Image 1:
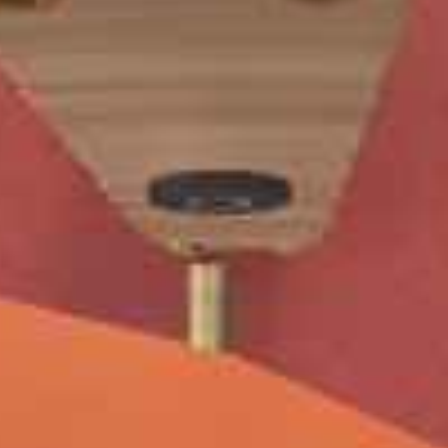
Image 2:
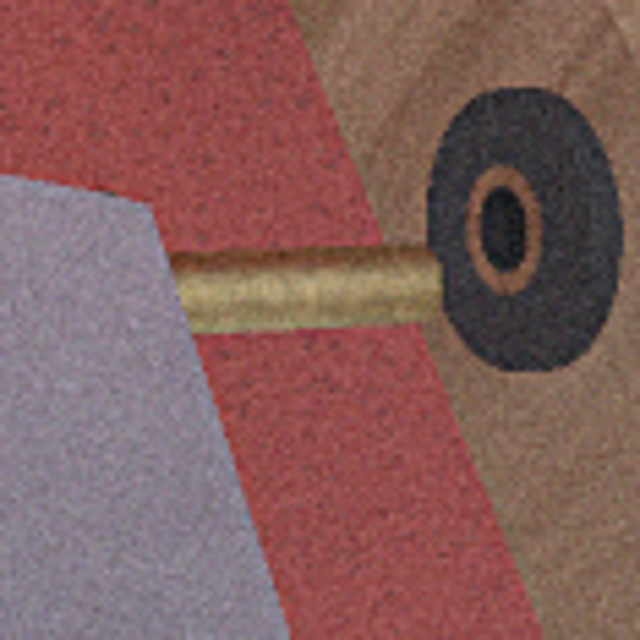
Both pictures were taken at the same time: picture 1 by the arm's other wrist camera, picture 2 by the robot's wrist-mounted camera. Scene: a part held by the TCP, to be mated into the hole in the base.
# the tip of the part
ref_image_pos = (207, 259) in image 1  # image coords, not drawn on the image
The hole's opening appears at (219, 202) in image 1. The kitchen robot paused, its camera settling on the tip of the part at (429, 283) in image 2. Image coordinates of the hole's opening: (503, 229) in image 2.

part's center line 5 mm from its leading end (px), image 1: (206, 309)
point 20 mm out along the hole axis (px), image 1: (218, 393)
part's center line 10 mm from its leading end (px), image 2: (254, 290)
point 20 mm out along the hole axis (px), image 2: (162, 240)
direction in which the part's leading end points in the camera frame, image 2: [0.93, 0.01, 0.37]
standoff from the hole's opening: 6.5 mm
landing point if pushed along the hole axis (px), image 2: (538, 278)
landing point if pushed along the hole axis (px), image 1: (207, 196)

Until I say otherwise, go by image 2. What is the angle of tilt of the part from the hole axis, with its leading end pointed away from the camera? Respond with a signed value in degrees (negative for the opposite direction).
0

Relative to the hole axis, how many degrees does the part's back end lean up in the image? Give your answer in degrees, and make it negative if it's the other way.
0

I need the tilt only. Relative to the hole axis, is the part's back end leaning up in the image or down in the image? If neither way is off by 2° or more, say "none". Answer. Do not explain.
none

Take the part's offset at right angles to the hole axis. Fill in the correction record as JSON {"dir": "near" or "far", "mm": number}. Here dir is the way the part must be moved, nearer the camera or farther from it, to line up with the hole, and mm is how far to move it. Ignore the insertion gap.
{"dir": "far", "mm": 2.8}

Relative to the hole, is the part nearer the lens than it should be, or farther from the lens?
Nearer

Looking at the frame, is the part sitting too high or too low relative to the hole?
Too low

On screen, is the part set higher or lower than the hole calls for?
lower
